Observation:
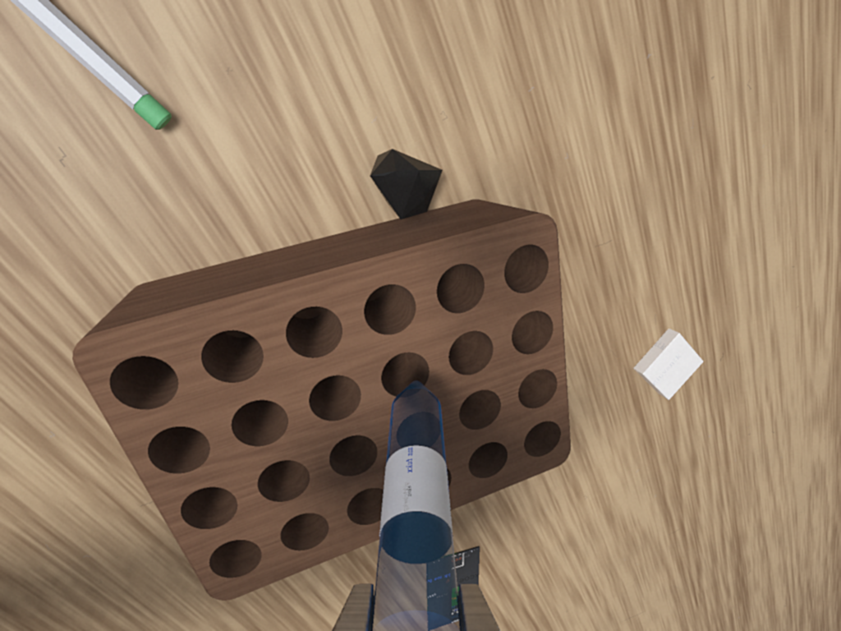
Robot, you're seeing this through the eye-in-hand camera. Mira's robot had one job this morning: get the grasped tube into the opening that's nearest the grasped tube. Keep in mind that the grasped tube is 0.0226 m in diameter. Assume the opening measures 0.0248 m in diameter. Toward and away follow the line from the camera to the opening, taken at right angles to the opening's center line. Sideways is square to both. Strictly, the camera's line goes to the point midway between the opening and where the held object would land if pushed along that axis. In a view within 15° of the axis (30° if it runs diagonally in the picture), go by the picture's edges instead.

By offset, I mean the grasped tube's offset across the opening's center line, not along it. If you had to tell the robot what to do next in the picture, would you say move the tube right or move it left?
I'd say move it left.
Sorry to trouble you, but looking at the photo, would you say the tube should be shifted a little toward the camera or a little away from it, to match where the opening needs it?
toward
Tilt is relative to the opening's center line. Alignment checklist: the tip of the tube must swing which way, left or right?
left
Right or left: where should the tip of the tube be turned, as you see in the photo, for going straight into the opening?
left
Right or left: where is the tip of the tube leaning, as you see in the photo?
right
